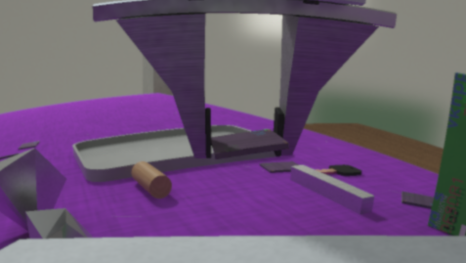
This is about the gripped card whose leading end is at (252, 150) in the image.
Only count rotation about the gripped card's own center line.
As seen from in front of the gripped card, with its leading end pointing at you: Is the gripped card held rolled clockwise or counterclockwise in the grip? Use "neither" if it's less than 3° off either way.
counterclockwise

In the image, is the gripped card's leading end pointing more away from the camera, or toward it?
toward

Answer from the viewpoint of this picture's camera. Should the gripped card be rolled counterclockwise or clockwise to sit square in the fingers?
clockwise

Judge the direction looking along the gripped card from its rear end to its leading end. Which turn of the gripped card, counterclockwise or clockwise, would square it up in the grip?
counterclockwise
